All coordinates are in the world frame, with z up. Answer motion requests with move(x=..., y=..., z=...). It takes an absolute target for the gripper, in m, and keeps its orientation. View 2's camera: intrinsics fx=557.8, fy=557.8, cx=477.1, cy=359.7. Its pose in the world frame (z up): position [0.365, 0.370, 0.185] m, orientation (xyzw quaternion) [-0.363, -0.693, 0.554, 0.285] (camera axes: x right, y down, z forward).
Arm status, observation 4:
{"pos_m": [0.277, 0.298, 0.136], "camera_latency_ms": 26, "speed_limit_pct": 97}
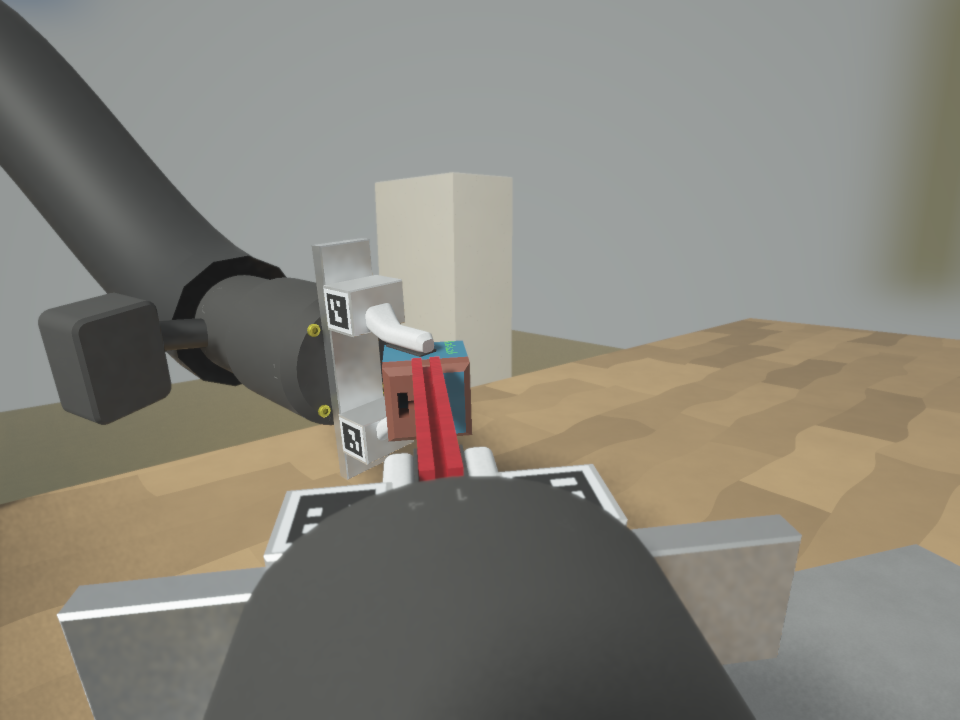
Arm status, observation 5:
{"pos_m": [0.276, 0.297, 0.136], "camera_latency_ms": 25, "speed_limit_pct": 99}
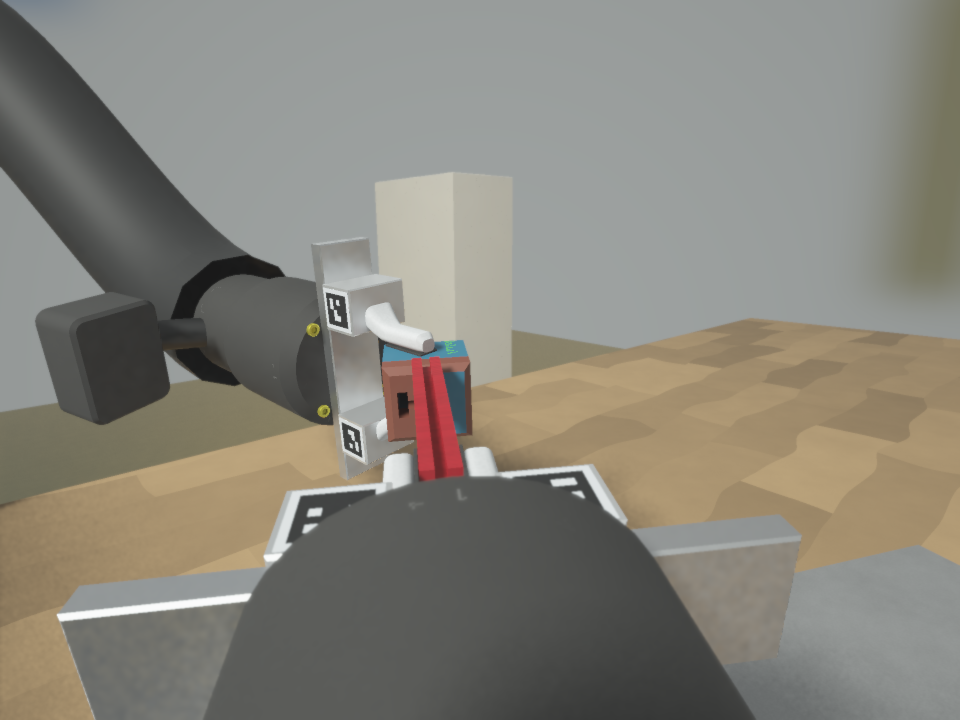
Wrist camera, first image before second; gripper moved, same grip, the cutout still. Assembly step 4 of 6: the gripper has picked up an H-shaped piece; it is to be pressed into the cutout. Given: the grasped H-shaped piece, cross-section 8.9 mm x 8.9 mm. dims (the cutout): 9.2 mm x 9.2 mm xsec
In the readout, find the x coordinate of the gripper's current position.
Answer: 0.276
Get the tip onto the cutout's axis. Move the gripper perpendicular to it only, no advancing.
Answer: move(x=0.278, y=0.292, z=0.123)
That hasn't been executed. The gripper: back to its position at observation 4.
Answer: move(x=0.277, y=0.298, z=0.136)
